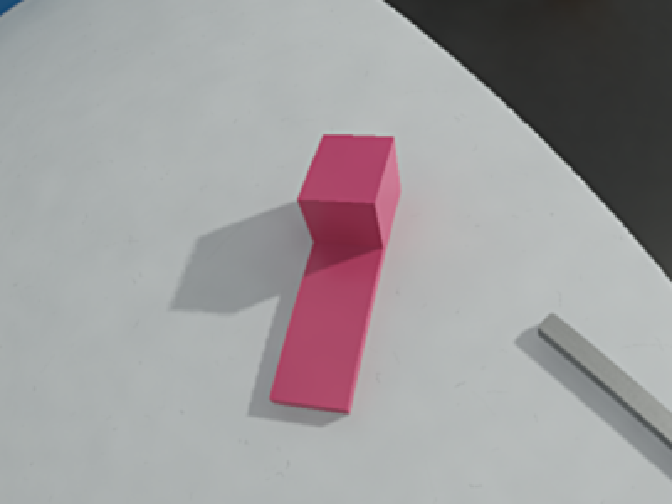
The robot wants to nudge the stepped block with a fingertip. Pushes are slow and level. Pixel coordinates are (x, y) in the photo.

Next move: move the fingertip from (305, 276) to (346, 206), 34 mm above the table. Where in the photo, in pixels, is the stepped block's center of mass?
(347, 223)

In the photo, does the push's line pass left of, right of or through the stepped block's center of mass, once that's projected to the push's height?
Through it

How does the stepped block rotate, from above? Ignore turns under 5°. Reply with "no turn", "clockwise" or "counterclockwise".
no turn
